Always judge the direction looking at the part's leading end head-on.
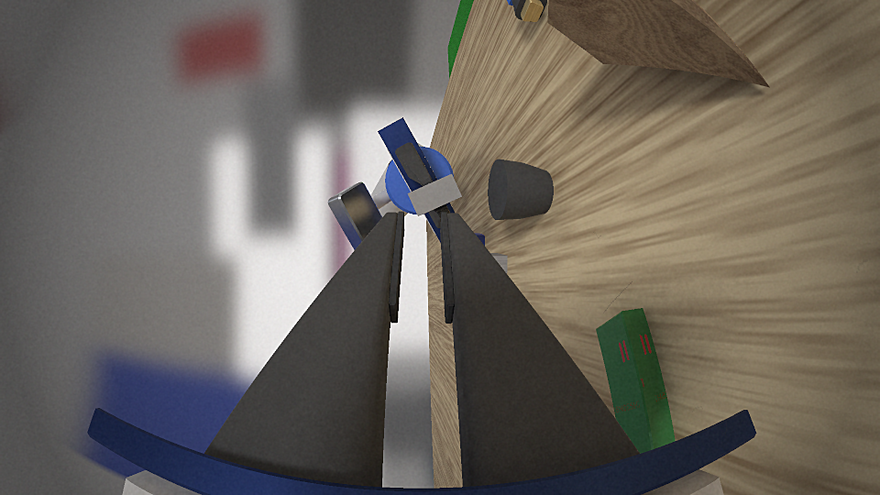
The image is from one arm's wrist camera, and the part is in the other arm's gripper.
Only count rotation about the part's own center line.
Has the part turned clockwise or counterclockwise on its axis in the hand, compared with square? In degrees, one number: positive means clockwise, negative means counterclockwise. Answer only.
+5
